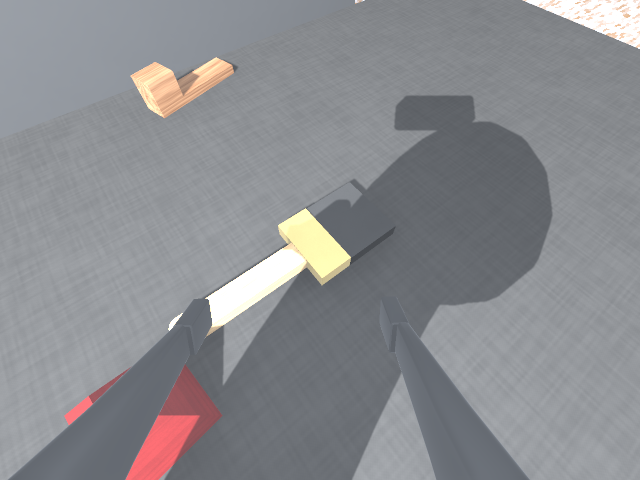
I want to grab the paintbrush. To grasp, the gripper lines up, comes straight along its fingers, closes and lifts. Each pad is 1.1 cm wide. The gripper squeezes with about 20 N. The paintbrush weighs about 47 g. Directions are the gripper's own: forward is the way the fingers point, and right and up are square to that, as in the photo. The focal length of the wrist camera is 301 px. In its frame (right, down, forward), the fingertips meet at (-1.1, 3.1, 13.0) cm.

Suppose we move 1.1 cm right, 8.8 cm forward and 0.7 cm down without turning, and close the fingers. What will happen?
A finger hits the paintbrush on the way in.

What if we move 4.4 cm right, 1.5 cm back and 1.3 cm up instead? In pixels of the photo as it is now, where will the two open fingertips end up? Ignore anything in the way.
(311, 303) and (506, 300)

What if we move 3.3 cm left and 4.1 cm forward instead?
(176, 271) and (306, 269)
